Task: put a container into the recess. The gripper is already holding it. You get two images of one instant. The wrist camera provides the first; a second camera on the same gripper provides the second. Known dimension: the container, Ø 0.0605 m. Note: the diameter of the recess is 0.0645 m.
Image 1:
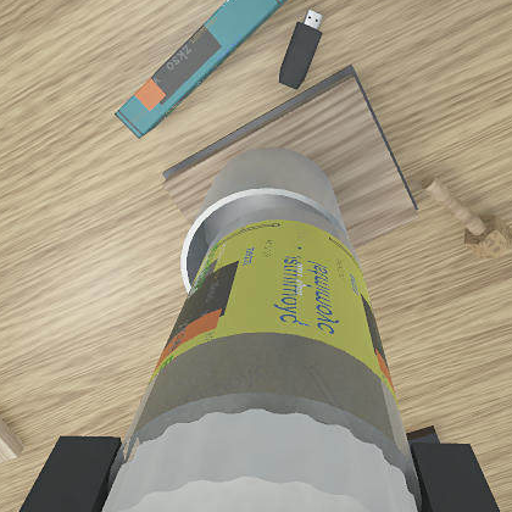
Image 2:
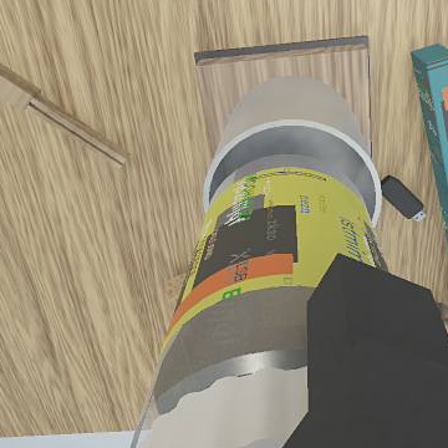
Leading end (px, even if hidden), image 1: [282, 279]
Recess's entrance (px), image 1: [267, 270]

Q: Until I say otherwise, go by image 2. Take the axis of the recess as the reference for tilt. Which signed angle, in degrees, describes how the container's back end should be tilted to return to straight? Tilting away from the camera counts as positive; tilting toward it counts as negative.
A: +2°

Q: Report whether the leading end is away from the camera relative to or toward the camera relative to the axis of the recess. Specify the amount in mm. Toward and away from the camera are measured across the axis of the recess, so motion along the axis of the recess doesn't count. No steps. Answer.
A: Away, 5.5 mm

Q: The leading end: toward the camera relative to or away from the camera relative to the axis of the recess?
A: Away
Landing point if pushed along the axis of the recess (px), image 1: [282, 269]
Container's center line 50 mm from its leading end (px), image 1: [274, 370]
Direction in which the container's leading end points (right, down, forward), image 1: [0.03, -0.40, 0.92]

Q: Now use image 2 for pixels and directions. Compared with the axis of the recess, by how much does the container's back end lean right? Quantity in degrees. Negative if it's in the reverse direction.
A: 1
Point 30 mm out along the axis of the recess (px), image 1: [264, 314]
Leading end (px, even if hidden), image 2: [287, 226]

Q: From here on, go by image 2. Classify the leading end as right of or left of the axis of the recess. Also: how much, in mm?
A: Left, 1.8 mm

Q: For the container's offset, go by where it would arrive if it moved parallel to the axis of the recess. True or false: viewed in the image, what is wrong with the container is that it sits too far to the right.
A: False
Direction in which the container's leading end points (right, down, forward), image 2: [-0.05, -0.41, 0.91]
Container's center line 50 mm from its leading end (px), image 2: [289, 321]
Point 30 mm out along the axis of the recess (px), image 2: [292, 250]
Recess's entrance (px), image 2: [292, 204]
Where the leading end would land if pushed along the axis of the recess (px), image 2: [288, 216]

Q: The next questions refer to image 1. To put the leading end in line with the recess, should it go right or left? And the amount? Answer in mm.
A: Left, 5.7 mm

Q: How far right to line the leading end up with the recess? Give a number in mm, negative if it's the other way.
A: -5.7
